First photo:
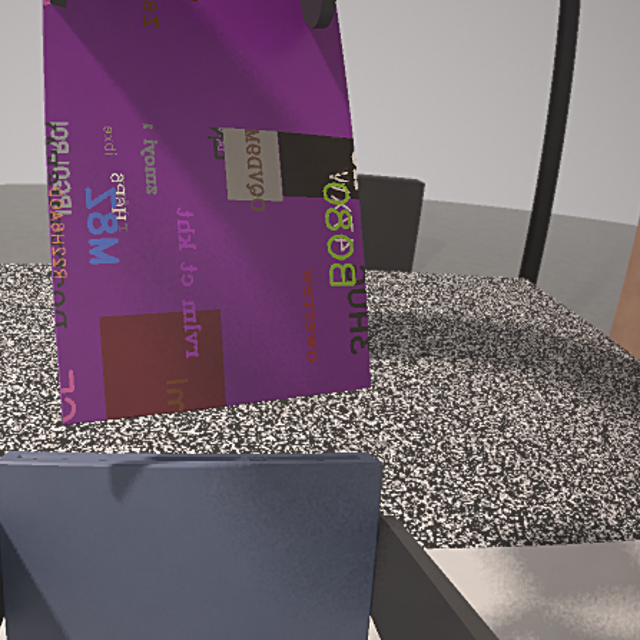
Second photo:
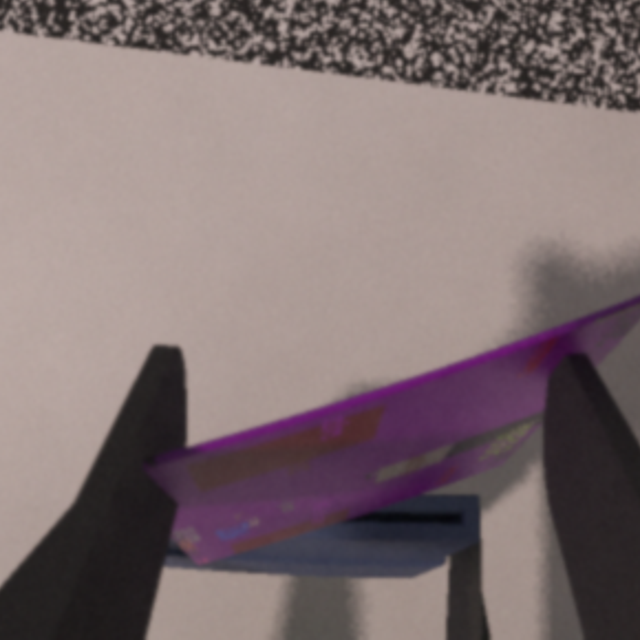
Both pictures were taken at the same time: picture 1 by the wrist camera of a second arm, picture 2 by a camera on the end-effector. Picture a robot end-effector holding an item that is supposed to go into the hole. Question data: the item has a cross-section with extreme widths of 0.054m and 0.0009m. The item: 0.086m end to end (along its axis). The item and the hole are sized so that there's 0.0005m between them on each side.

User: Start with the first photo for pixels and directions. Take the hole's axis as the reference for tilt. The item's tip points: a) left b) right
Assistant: b

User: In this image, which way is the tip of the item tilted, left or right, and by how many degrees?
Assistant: Right, 4 degrees

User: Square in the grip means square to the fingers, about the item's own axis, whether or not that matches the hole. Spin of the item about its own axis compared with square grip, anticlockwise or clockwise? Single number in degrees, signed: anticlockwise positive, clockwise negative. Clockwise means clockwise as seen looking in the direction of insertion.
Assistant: 20

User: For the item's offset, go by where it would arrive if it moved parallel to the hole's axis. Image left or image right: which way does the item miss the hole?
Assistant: Image right

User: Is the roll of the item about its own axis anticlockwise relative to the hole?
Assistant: yes
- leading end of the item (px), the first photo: [232, 405]
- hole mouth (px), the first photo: [190, 458]
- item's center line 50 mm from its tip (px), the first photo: [211, 95]
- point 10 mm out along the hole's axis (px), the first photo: [190, 397]
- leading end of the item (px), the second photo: [352, 515]
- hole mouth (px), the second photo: [308, 514]
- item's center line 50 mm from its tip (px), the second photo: [373, 460]
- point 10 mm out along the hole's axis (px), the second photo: [313, 506]
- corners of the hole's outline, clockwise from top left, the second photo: [154, 498], [460, 512], [460, 523], [153, 509]
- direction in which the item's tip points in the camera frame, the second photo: [-0.03, 0.53, 0.85]
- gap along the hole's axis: 8.9 mm
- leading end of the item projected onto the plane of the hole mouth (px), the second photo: [345, 521]
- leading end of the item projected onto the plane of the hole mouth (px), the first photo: [231, 460]

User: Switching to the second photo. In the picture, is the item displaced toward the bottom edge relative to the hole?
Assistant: Yes

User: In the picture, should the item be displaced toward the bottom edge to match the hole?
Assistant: No
